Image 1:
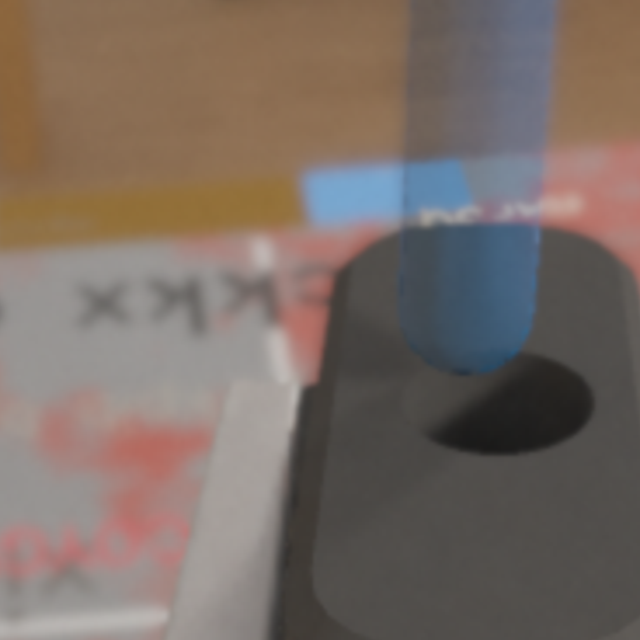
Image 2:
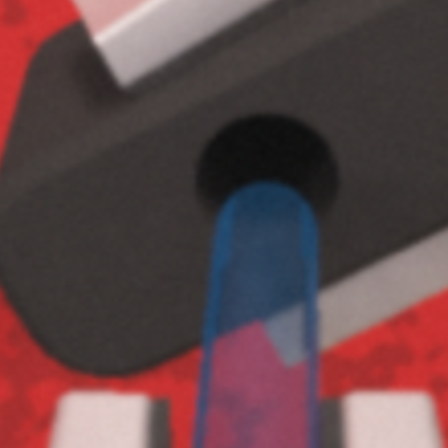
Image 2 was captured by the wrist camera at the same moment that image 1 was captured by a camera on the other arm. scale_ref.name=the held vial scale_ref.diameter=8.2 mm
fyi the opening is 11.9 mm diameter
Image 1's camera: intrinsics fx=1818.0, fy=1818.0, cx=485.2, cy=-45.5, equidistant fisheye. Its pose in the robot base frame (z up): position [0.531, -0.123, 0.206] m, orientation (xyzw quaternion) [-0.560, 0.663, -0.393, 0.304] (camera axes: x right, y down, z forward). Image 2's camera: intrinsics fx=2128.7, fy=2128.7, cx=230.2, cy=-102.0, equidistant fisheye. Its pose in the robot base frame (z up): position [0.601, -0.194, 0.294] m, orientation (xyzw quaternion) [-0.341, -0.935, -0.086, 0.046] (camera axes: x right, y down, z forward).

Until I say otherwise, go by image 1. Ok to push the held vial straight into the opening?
Not yet. Tilt the held vial's tail end 3.0 degrees left, pivoting on its tip. Shift the held vial 2 mm right. Then guide it straight in.
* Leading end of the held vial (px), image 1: (462,364)
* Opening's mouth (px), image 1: (498,400)
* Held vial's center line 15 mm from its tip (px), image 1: (474,144)
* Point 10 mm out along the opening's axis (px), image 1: (498,259)
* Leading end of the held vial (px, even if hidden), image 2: (267,217)
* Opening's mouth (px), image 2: (266,180)
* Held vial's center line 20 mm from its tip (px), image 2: (262,313)
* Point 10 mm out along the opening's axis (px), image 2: (268,228)
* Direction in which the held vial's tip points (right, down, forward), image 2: [0.03, -0.21, 0.98]
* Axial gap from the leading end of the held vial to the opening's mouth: 2 mm
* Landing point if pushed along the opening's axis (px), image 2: (267,208)
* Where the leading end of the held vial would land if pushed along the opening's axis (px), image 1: (462,390)
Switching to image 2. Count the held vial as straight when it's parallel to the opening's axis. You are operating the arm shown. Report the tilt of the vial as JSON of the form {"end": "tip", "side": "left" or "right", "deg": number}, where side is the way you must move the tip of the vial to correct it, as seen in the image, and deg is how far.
{"end": "tip", "side": "left", "deg": 1.5}
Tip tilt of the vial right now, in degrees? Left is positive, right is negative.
-1.5°
